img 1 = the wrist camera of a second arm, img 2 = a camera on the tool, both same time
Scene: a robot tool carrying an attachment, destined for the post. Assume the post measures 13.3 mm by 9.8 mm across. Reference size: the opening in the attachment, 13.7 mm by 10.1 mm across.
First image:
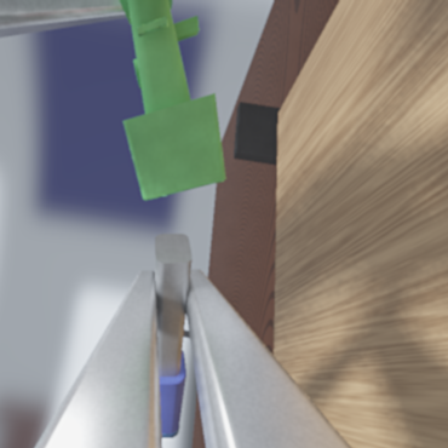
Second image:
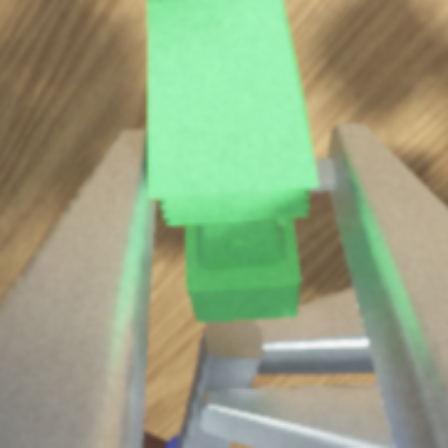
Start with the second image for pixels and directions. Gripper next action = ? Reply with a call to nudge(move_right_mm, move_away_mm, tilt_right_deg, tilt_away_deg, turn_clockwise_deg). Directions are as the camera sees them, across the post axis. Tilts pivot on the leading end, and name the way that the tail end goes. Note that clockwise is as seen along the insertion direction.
nudge(1.5, -1.1, 9, 17, -2)
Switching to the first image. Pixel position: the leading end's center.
(182, 180)
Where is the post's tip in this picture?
(172, 247)
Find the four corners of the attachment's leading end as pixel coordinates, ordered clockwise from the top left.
(148, 181), (213, 164), (226, 180), (143, 201)
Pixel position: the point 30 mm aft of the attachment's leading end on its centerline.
(150, 17)
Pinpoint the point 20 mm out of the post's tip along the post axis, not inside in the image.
(176, 177)
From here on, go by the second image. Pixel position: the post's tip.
(234, 339)
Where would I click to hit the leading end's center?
(244, 281)
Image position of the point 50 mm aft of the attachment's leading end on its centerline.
(228, 130)
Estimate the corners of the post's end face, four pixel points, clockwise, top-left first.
(204, 320), (260, 322), (265, 359), (206, 357)
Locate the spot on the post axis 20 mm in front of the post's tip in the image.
(251, 283)
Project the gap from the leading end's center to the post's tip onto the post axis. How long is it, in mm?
19 mm
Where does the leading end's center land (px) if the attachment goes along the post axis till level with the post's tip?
(229, 333)
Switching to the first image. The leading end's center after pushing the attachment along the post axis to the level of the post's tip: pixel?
(178, 245)
